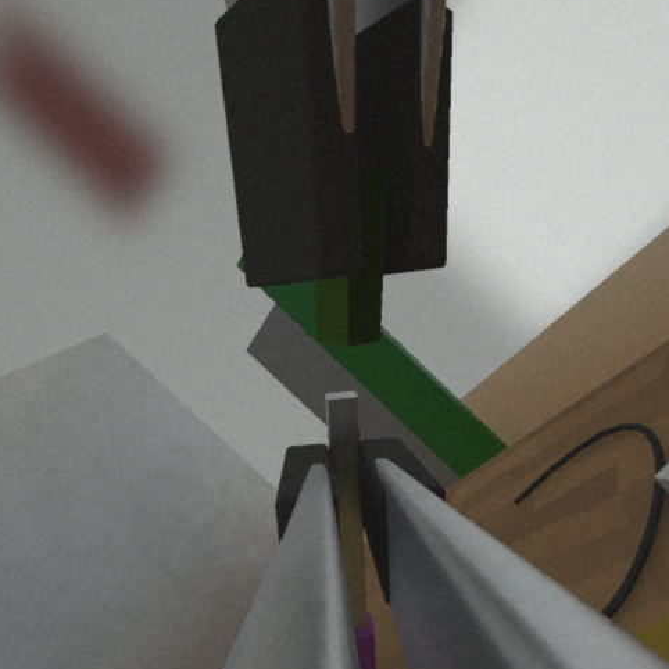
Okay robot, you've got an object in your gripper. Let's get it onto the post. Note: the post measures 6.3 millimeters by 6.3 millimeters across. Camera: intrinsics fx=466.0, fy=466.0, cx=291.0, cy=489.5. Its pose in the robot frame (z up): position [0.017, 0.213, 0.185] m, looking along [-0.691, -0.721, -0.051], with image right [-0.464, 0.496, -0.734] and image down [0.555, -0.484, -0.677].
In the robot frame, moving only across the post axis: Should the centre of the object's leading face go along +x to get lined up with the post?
no
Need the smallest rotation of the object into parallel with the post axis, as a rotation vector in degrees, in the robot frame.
[7, -4, 6]
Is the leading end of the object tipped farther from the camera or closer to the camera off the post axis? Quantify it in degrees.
9 degrees farther
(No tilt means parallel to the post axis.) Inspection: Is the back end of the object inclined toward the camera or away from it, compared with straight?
The back end is inclined 9° toward the camera.
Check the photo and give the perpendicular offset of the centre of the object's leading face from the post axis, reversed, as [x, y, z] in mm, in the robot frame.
[-1.2, -2.2, 1.8]
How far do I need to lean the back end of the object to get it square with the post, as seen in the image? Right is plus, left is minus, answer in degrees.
-3°
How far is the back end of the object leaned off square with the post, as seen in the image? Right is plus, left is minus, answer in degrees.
3°
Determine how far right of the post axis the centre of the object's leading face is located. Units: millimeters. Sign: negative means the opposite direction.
2
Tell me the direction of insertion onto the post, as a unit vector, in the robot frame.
[0.20, -0.67, -0.71]
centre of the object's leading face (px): (348, 337)
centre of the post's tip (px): (340, 395)
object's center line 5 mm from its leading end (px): (349, 309)
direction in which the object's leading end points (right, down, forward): [0.06, 0.85, 0.53]
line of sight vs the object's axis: 76 degrees
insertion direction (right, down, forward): [0.10, 0.92, 0.38]
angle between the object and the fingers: 10 degrees
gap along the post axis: 11 mm
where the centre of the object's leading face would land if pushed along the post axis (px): (351, 396)
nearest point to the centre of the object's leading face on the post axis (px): (337, 337)
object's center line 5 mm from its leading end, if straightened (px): (347, 309)
